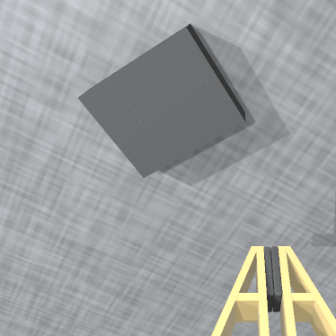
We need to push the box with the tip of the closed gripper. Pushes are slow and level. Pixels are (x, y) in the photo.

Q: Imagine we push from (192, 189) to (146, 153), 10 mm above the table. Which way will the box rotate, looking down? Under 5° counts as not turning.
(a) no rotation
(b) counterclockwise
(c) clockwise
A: c
